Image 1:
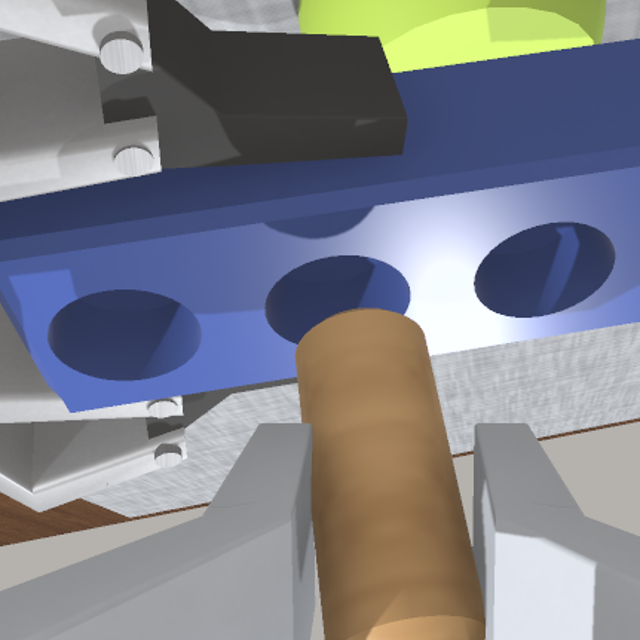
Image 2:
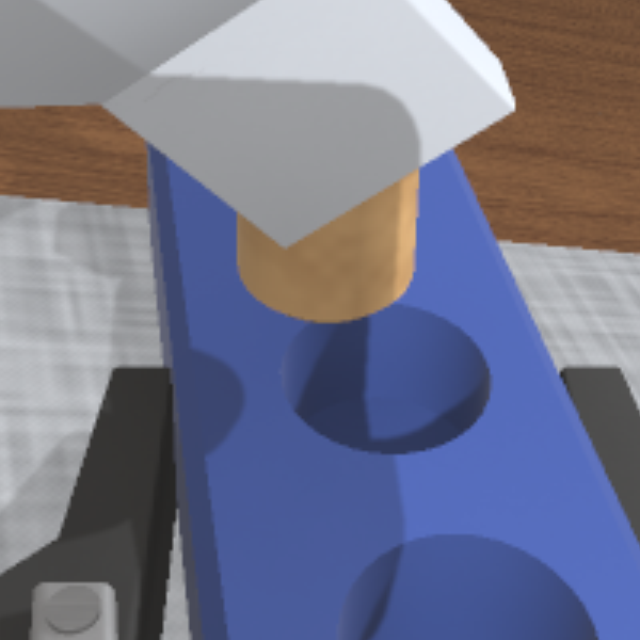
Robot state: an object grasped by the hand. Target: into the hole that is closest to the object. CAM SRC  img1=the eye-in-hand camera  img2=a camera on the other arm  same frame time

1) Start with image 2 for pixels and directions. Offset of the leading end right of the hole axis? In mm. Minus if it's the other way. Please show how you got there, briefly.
Leading end at (325,274), hole at (385,373)
Gap along the axis ≈ 11.3 mm
Pushed straight in, it lands at (323,365)
Its miss has a component of 62.4 px left
Scale that way ≈ 10.01 px/mm
Offset = 62.4 / 10.01 = 6.2 mm
Final answer: -6.2

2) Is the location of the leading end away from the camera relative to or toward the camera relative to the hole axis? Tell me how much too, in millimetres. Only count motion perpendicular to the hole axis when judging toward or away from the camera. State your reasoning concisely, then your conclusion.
Image 2: leading end at (325,274), hole at (385,373)
Image 1: leading end at (359,341), hole at (338,304)
Let g be the gap along the axis, d the offset away from image 2's camera, and s the offset to the right in image 2
s ≈ -6.2 mm
In image 2 it looks 8.6 mm out along the axis: 0.73 g + 0.68 d + 0.02 s = 8.6
In image 1 it looks 2.0 mm across the axis (right is positive): 0.98 d - 0.22 s = 2.0
Solving: g = 11.3 mm, d = 0.6 mm
Final answer: Away, 0.6 mm

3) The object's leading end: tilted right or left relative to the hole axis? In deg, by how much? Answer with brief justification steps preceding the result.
Leading end at (325,274)
10 mm back along its center line: (327,189)
If it were straight, that would be at (327,189)
The difference has a component of 0.0 px left
At about 10.64 px/mm, that's 0.0 / 10.64 = 0.0 mm
Its back end leans asin(0.0 / 10) = 0° that way
Final answer: 0°

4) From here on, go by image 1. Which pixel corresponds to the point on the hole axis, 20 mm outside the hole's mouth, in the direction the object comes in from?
(356,424)

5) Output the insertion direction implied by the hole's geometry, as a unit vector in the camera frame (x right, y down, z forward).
[-0.15, -0.73, 0.67]

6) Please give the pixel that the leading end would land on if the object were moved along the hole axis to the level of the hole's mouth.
(348,275)

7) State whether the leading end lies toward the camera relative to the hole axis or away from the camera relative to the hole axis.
Toward

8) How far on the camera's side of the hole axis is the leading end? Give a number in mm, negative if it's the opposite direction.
5.9

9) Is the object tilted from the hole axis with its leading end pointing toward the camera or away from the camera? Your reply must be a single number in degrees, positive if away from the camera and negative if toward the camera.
0
